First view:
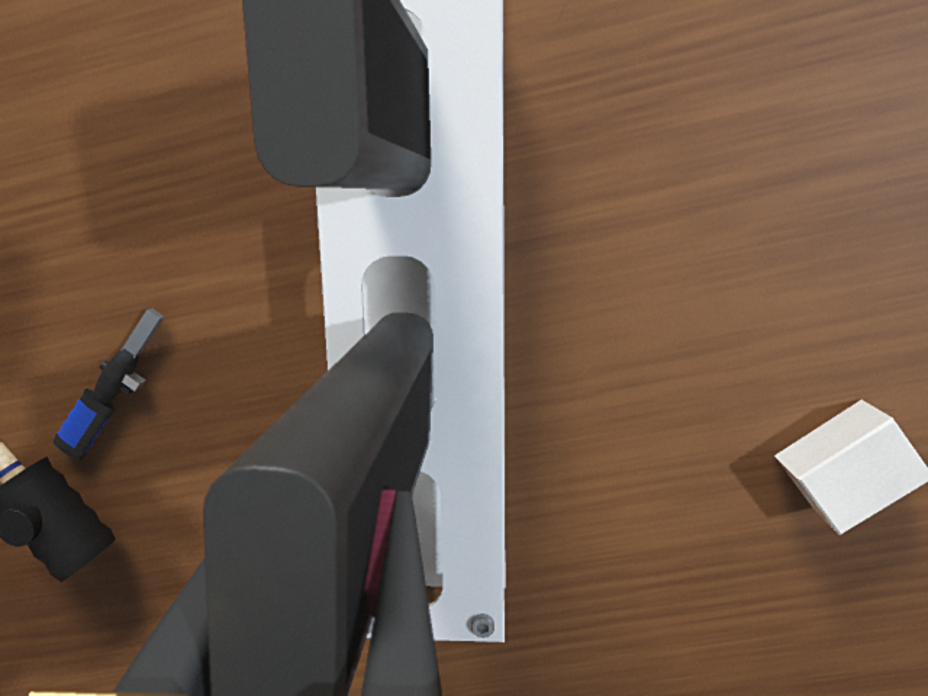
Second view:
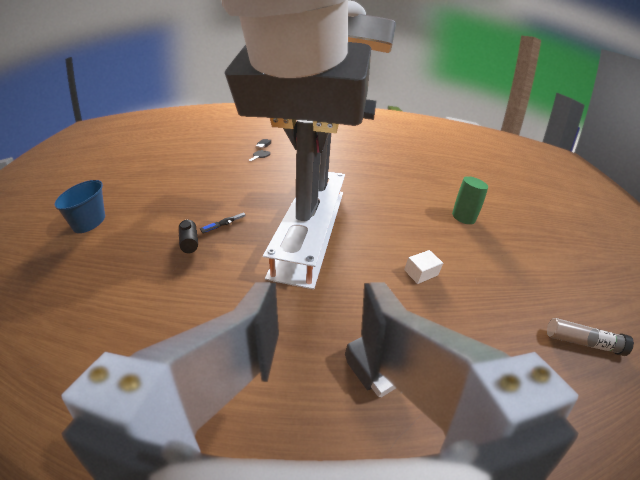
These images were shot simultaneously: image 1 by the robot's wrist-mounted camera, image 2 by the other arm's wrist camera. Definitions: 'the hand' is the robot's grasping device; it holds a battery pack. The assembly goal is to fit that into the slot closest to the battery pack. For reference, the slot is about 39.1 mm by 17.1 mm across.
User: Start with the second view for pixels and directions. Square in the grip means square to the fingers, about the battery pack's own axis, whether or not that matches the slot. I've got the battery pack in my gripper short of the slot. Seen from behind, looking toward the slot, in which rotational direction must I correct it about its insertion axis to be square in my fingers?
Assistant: Counter-clockwise
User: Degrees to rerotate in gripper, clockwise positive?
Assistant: -4°
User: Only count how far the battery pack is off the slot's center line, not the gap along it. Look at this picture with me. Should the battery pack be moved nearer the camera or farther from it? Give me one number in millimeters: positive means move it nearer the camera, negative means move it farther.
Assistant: -11.0 mm
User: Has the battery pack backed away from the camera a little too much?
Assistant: No
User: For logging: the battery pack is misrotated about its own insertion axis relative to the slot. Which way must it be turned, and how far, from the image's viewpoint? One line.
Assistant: counterclockwise 4 degrees
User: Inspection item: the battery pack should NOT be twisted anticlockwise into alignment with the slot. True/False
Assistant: False
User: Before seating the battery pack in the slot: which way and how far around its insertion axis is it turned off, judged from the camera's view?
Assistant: clockwise 4°
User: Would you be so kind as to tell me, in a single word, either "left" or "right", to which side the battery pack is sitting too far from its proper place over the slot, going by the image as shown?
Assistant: left
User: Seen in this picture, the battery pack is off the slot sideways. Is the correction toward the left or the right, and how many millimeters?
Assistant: Toward the right, 1.9 mm
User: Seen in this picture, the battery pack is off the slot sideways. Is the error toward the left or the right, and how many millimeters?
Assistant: Toward the left, 1.9 mm
